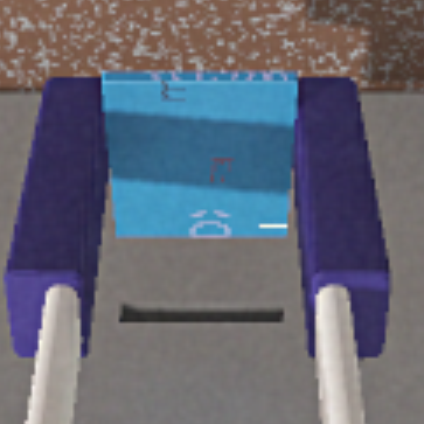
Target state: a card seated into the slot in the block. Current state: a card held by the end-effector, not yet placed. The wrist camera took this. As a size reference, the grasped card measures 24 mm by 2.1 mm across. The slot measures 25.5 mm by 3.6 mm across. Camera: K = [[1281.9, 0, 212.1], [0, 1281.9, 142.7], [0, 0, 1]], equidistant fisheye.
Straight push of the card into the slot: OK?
Yes. It's lined up and straight, so guide it straight in.
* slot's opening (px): (202, 313)
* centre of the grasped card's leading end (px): (201, 230)
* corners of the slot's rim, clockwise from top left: (120, 303), (284, 303), (284, 322), (119, 322)
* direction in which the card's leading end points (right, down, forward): [0.00, 0.64, 0.76]
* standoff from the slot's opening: 0.0213 m
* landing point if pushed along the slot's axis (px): (202, 311)
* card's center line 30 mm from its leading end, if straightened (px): (199, 87)
